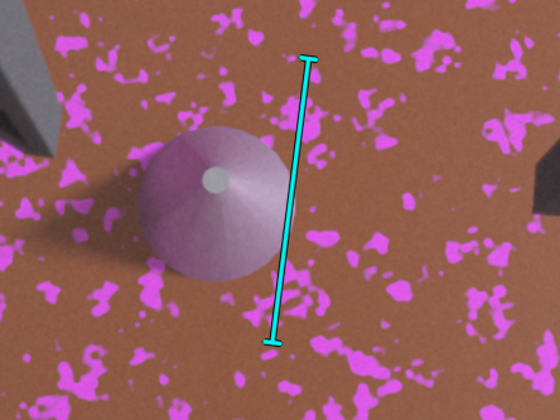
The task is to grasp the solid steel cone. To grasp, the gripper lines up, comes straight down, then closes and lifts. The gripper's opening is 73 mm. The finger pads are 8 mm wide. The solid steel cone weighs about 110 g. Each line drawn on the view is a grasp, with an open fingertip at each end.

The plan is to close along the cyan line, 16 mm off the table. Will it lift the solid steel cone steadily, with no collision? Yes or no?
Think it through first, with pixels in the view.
Open fingertips: (272, 342) and (308, 58)
Way in: clear.
Between the pads: nothing. They close 6 mm to the side of it.
Answer: No
